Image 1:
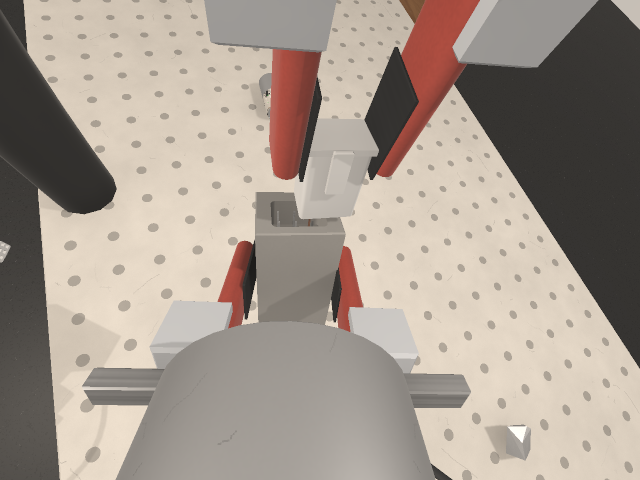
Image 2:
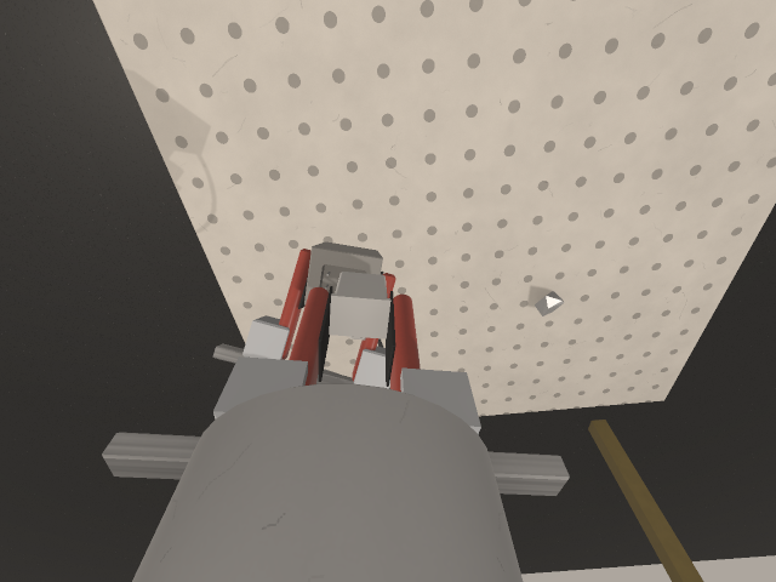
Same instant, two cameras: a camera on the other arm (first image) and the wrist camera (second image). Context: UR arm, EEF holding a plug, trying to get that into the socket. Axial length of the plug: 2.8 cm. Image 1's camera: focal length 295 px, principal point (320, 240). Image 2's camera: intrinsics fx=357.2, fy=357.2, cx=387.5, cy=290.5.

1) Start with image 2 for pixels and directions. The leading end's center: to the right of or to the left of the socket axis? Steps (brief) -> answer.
Leading end at (361, 289), socket at (342, 284)
Gap along the axis ≈ 4.6 mm
Pushed straight in, it lands at (361, 287)
Its miss has a component of 19.0 px to the right
Scale that way ≈ 2.32 px/mm
Offset = 19.0 / 2.32 = 8.2 mm
Answer: Right

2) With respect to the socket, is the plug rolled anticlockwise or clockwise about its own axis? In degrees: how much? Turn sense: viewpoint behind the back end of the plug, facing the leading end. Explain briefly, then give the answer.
Across its leading end, its midline runs from (339, 287) to (384, 291)
Matched to the socket, that would run from (339, 285) to (383, 292)
So it's rolled about 4° anticlockwise
Answer: 4° anticlockwise

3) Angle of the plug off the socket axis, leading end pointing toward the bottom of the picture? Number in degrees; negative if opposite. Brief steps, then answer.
Leading end at (361, 289)
20 mm back along its center line: (360, 308)
If it were straight, that would be at (361, 298)
The difference has a component of 10.5 px toward the bottom of the picture
At about 2.67 px/mm, that's 10.5 / 2.67 = 3.9 mm
Its back end leans asin(3.9 / 20) = 11° that way, so its leading end points toward the top of the picture
Answer: -11

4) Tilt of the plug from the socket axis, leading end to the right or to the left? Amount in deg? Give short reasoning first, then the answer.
Leading end at (361, 289)
20 mm back along its center line: (360, 308)
If it were straight, that would be at (361, 298)
The difference has a component of 1.8 px to the left
At about 2.73 px/mm, that's 1.8 / 2.73 = 0.7 mm
Its back end leans asin(0.7 / 20) = 2° that way, so its leading end points to the right
Answer: 2° right

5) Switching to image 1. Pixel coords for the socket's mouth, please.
(298, 213)

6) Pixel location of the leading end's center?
(322, 203)

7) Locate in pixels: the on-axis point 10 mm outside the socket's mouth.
(300, 189)

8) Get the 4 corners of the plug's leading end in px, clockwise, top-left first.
(293, 189), (342, 187), (352, 216), (299, 220)

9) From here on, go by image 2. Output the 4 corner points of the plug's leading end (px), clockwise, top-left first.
(340, 270), (385, 274), (382, 306), (338, 303)

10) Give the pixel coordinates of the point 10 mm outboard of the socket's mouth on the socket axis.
(341, 288)

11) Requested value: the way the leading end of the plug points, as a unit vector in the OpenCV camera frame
[-0.04, -0.36, 0.93]

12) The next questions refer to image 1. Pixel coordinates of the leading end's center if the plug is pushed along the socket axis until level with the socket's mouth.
(320, 213)
